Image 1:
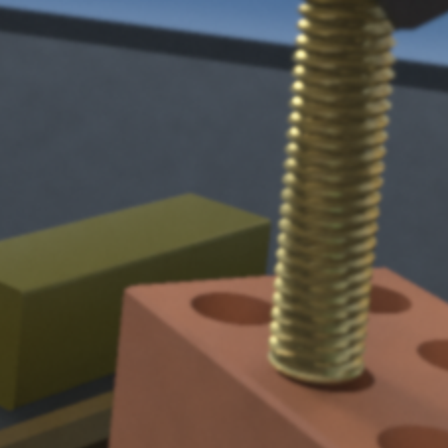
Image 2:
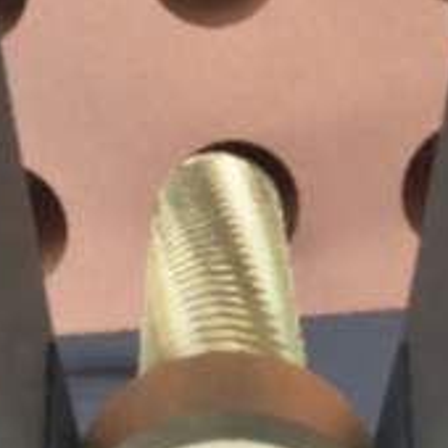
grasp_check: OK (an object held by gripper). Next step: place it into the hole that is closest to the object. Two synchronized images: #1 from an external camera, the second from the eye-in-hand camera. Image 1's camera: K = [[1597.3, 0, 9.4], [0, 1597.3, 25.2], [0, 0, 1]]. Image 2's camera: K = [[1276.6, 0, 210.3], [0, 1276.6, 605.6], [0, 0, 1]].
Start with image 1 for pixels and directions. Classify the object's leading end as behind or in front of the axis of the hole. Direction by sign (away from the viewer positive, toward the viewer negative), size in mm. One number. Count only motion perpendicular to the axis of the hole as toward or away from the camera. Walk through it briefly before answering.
Image 1: tip at (315, 364), hole at (324, 372)
Image 2: tip at (216, 215), hole at (233, 208)
Let g be the gap along the axis, d the offset away from image 1's camera, and s the offset to the right in image 1
s ≈ -1.6 mm
In image 1 it looks 1.0 mm out along the axis: 0.93 g + 0.37 d = 1.0
In image 2 it looks -2.0 mm across the axis (right is positive): -0.85 d + 0.53 s = -2.0
Solving: g = 0.5 mm, d = 1.4 mm
Answer: 1.4
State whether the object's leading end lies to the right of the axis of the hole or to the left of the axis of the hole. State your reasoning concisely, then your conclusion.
Tip at (315, 364), hole at (324, 372)
Gap along the axis ≈ 0.5 mm
Pushed straight in, it lands at (314, 367)
Its miss has a component of 10.2 px to the left
Scale that way ≈ 6.22 px/mm
Offset = 10.2 / 6.22 = 1.6 mm
Answer: left
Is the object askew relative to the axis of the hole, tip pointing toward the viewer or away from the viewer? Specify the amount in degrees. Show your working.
If it were straight, the object would be seen about 68° from end-on
It's seen about 66° from end-on
Its tail end leans 68 - 66 = 2° toward the viewer, so its tip points away from the viewer
Answer: away, 2°
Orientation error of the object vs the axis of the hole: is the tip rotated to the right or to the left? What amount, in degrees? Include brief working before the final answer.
Tip at (315, 364)
50 mm back along its center line: (342, 71)
If it were straight, that would be at (351, 70)
The difference has a component of 8.2 px to the left
At about 6.44 px/mm, that's 8.2 / 6.44 = 1.3 mm
Its tail end leans asin(1.3 / 50) = 1° that way, so its tip points to the right
Answer: right, 1°
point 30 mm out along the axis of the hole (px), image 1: (346, 197)
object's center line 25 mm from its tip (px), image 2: (219, 295)
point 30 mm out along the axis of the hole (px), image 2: (234, 294)
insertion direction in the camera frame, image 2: [0.01, -0.55, 0.83]
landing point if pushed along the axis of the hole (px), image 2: (216, 214)
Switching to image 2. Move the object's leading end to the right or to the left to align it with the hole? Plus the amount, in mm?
right, 2.0 mm
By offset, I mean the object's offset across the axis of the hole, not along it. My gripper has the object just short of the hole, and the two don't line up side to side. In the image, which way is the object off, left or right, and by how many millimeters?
Left, 2.0 mm
